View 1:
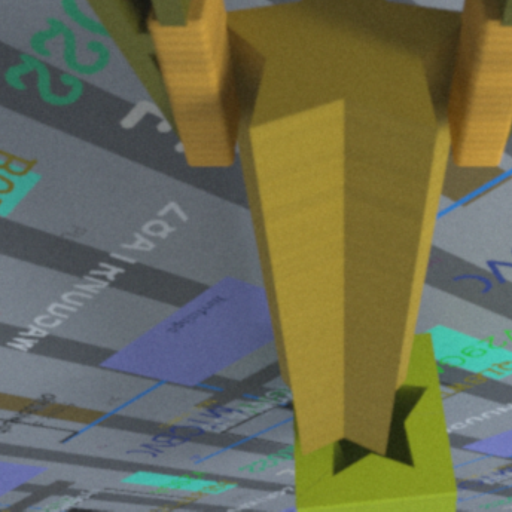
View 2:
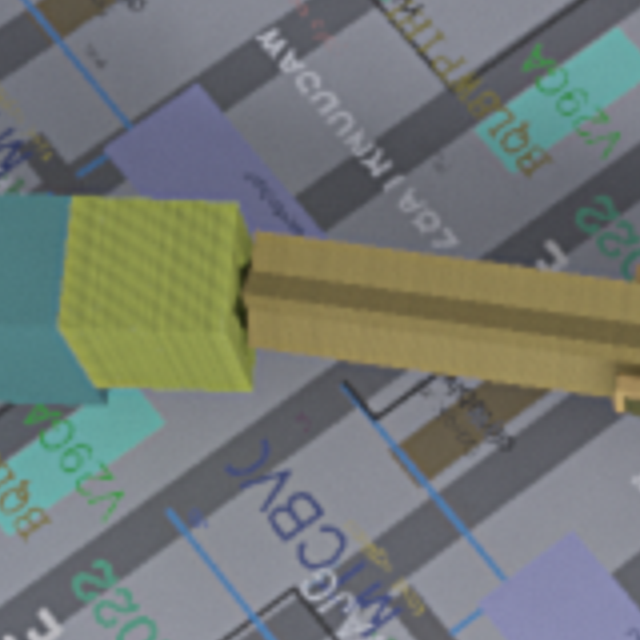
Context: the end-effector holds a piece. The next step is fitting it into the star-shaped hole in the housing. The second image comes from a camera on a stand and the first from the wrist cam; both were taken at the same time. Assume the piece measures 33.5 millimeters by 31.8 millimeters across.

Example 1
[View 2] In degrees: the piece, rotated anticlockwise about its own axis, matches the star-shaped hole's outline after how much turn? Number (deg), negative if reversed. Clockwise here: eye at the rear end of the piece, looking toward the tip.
4

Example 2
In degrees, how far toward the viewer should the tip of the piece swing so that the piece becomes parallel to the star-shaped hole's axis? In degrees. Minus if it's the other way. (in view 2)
3

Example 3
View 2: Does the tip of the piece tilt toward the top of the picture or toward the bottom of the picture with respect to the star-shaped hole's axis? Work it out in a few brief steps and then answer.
Tip at (256,287)
50 mm back along its center line: (425,310)
If it were straight, that would be at (427,293)
The difference has a component of 17.1 px toward the bottom of the picture
At about 3.5 px/mm, that's 17.1 / 3.5 = 4.9 mm
Its rear end leans asin(4.9 / 50) = 6° that way, so its tip points toward the top of the picture
=> up

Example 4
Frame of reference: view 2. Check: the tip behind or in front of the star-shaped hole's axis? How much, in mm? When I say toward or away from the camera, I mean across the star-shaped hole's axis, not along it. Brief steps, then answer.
View 2: tip at (256,287), star-shaped hole at (245,299)
View 1: tip at (343,399), star-shaped hole at (367,414)
Let g be the gap along the axis, d the offset away from view 2's camera, and s the offset downward in view 2
s ≈ -3.7 mm
In view 2 it looks 3.2 mm out along the axis: 0.98 g + 0.2 d = 3.2
In view 1 it looks 5.2 mm out along the axis: 0.31 g + 0.91 d + 0.27 s = 5.2
Solving: g = 2.0 mm, d = 6.1 mm
=> behind, 6.1 mm

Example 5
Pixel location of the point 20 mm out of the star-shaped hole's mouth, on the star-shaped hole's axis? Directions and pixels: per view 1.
(361,387)

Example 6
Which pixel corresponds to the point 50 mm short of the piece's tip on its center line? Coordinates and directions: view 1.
(343,316)

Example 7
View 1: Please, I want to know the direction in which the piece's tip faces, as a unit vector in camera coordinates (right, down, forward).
[0.00, 0.63, 0.78]

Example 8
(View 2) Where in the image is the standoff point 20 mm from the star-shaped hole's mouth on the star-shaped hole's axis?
(314,302)

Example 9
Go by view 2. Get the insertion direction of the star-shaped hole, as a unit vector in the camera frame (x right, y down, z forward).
[-1.00, -0.04, 0.00]

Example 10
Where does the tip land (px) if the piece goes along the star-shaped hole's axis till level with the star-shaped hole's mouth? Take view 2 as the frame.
(249,287)

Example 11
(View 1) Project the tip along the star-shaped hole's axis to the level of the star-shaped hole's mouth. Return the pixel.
(344,402)

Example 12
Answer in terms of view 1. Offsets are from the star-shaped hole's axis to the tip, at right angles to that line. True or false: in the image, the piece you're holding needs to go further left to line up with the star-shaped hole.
False

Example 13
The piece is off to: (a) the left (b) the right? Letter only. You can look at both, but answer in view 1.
a
